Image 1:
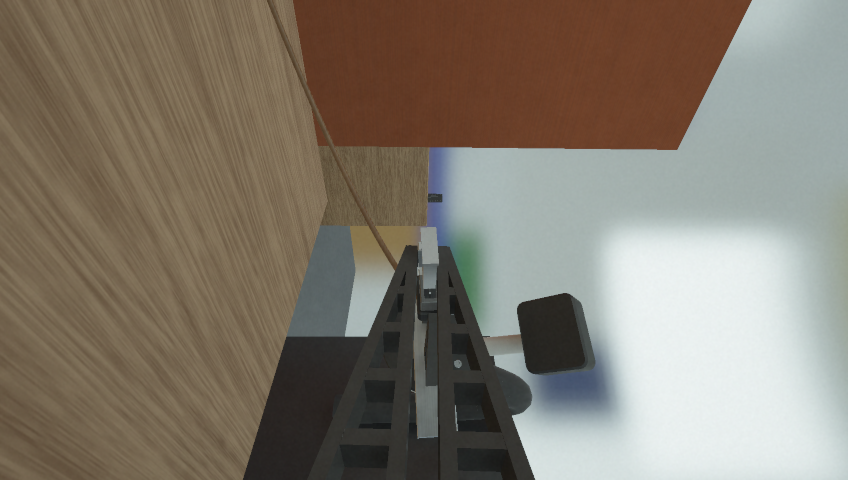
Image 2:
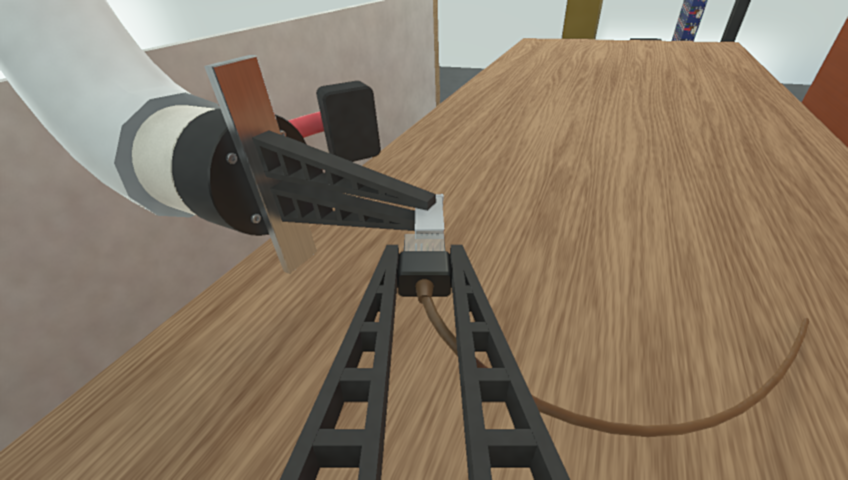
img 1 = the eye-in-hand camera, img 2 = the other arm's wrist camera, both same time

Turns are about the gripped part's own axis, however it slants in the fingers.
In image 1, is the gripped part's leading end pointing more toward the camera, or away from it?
away

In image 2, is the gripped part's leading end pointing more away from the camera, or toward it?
toward

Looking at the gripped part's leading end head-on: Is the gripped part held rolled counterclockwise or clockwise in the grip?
clockwise
